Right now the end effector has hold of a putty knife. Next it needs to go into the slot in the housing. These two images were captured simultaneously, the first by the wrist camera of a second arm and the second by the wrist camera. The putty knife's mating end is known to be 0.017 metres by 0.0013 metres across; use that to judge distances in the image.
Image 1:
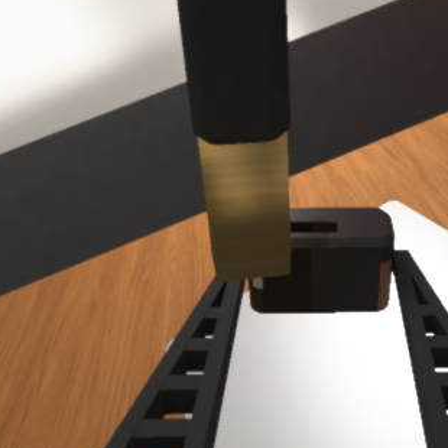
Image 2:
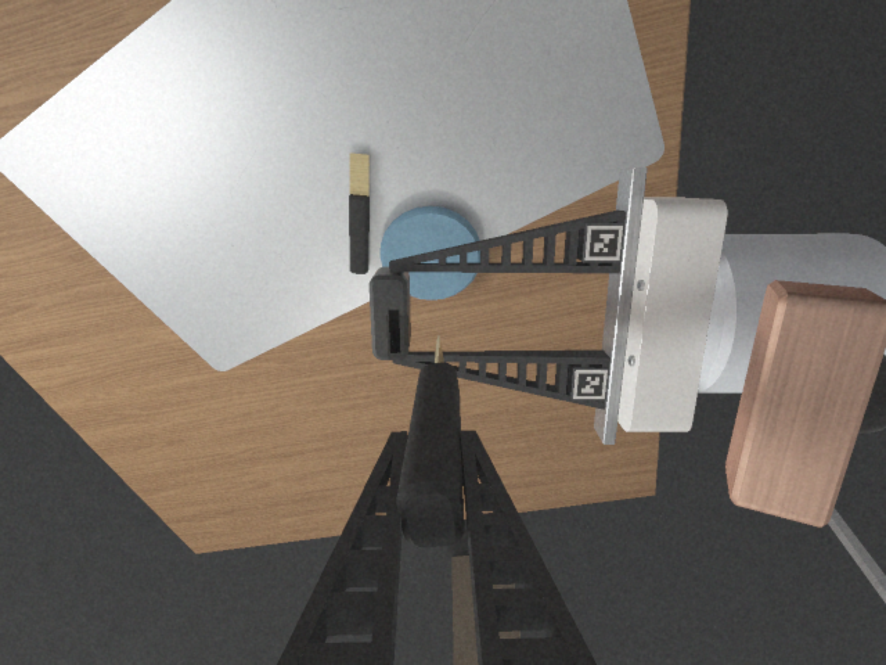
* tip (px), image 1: (254, 277)
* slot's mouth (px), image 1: (298, 227)
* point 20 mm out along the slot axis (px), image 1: (297, 161)
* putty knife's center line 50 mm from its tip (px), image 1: (237, 59)
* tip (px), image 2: (441, 352)
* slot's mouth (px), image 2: (394, 331)
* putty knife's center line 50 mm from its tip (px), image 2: (438, 399)
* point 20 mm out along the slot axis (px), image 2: (390, 345)
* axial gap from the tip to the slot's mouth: 2.2 mm
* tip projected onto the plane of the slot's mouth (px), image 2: (441, 350)
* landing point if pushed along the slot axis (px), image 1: (254, 284)
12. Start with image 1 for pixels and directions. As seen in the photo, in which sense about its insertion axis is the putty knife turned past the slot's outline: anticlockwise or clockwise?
anticlockwise
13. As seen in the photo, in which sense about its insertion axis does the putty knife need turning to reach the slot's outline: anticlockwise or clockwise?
clockwise
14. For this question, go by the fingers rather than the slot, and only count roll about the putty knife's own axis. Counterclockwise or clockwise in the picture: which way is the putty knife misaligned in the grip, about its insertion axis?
counterclockwise
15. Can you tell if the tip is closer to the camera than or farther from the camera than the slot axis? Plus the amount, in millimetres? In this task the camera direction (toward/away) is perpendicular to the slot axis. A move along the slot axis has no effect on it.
closer, 20.2 mm
